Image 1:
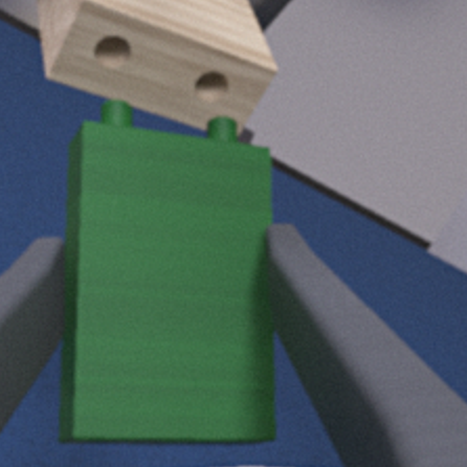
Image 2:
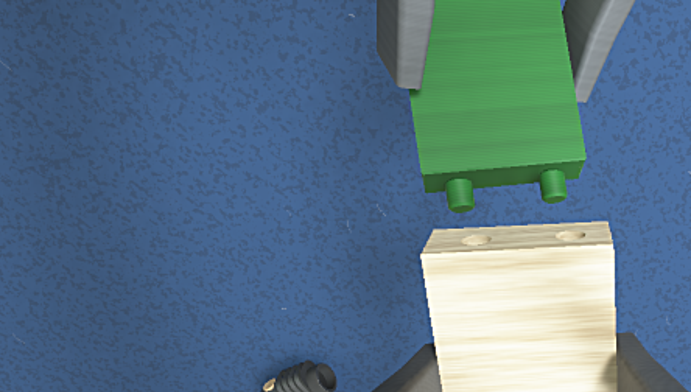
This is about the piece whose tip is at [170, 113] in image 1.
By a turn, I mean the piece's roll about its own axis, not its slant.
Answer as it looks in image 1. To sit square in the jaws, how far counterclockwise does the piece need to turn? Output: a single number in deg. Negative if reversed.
+22
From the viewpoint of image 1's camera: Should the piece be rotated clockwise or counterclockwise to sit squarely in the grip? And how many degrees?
22 degrees counterclockwise
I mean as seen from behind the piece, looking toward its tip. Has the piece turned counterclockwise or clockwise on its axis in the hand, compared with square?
clockwise
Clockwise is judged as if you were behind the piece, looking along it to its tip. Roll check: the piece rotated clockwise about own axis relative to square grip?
yes
